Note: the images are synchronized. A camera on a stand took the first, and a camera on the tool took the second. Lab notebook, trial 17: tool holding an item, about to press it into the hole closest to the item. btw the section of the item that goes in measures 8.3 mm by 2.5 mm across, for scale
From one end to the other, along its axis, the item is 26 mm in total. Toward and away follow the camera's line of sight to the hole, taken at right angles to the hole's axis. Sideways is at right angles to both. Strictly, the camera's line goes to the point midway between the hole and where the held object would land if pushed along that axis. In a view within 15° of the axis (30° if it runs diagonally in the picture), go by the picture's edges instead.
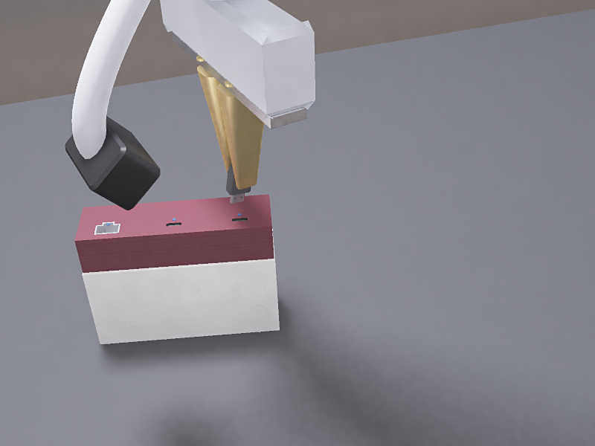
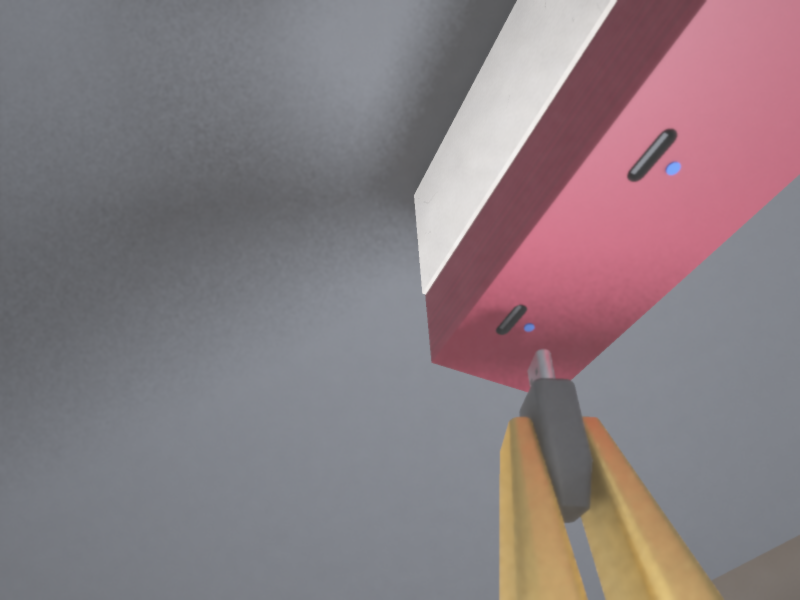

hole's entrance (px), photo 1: (239, 219)
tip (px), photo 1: (236, 201)
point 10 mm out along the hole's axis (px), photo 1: (238, 204)
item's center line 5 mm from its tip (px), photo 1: (237, 194)
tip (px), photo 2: (538, 361)
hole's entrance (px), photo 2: (511, 320)
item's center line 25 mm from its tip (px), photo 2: (565, 510)
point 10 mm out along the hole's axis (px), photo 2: (522, 358)
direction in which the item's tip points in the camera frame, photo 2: [0.05, -0.76, 0.64]
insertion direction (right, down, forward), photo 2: [-0.01, -0.65, 0.76]
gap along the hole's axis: 10.3 mm
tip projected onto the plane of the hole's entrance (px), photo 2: (524, 321)
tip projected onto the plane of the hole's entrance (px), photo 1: (238, 216)
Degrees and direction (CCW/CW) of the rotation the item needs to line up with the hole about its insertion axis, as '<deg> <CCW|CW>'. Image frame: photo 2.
25 CW
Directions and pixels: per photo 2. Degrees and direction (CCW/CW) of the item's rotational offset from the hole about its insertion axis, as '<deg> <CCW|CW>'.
25 CCW
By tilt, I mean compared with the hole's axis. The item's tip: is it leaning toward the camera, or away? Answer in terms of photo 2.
toward
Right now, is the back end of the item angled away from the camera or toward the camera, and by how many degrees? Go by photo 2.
Away from the camera, 8 degrees
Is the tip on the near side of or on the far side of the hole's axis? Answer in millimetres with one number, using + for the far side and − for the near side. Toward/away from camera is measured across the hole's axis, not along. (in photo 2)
1.5
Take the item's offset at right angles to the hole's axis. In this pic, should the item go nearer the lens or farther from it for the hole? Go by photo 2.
Nearer
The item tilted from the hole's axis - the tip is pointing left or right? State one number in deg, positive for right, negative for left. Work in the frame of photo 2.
7
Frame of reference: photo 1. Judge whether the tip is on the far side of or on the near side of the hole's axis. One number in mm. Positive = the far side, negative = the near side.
2.8
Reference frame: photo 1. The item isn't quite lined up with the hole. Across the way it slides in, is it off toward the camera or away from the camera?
away
